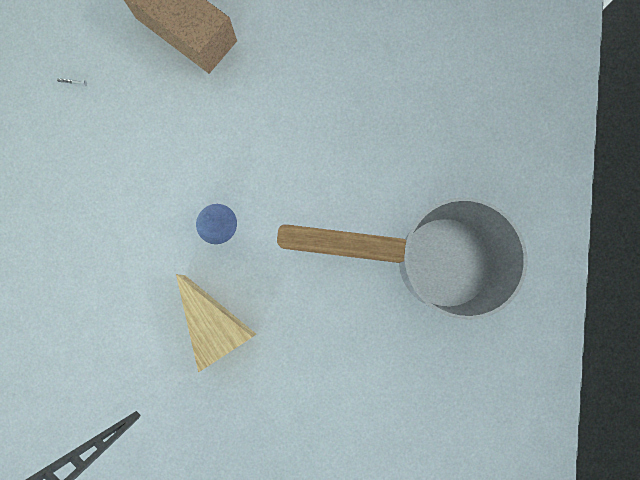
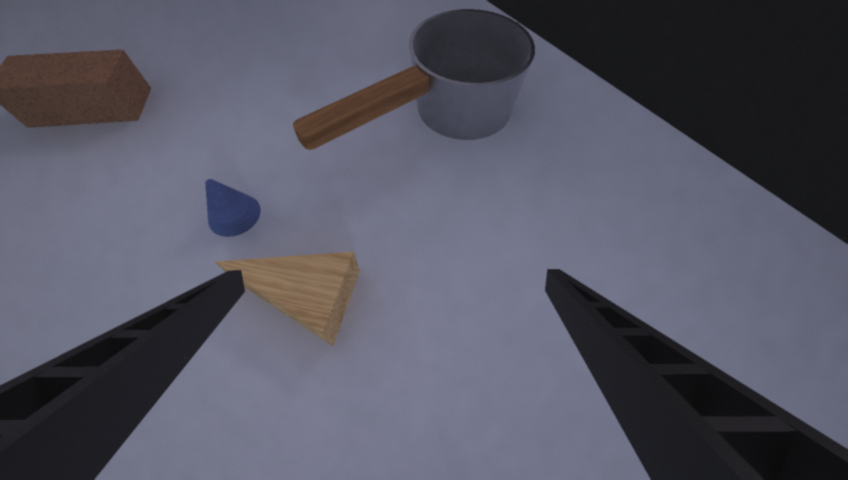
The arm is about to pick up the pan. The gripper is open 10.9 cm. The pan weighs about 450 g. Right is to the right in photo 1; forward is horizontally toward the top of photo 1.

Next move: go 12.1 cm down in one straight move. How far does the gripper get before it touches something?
All the way
